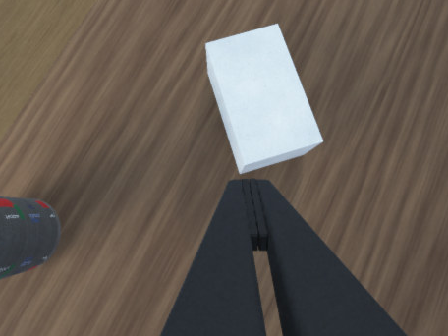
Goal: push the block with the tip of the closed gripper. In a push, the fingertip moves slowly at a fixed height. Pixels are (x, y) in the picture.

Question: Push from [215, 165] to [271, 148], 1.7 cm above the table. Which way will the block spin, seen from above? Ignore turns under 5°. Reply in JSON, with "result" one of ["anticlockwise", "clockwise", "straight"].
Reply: {"result": "anticlockwise"}
